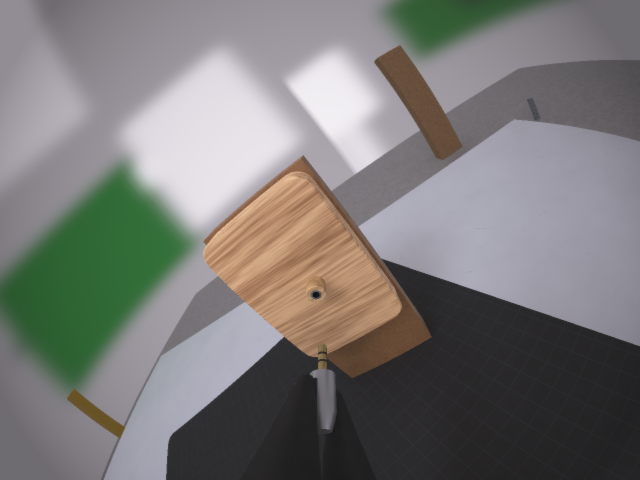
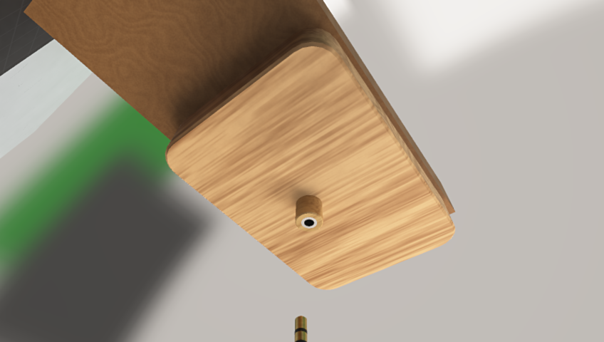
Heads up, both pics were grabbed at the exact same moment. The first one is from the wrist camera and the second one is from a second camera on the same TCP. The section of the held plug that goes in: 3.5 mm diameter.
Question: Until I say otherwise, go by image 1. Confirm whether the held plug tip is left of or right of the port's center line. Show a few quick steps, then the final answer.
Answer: Tip at (322, 345), port at (316, 294)
Gap along the axis ≈ 36.9 mm
Pushed straight in, it lands at (320, 292)
Its miss has a component of 4.6 px right
Scale that way ≈ 1.94 px/mm
Offset = 4.6 / 1.94 = 2.4 mm
Final answer: right
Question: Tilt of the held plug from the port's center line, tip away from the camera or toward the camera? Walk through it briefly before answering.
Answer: If it were straight, the held plug would be seen about 48° from end-on
It's seen about 54° from end-on
Its back end leans 54 - 48 = 6° away from the camera, so its tip points toward the camera
Final answer: toward
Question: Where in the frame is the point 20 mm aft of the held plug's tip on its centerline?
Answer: (322, 389)
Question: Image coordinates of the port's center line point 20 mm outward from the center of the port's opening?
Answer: (316, 320)
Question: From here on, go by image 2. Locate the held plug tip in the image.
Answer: (301, 318)
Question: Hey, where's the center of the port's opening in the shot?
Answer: (309, 222)
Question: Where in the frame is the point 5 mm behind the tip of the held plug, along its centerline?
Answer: (300, 334)
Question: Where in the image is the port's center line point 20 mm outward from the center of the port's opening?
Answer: (309, 267)
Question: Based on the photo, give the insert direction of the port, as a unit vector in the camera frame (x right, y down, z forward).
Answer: [0.02, -0.60, 0.80]
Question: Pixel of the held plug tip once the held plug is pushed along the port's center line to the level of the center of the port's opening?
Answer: (302, 225)
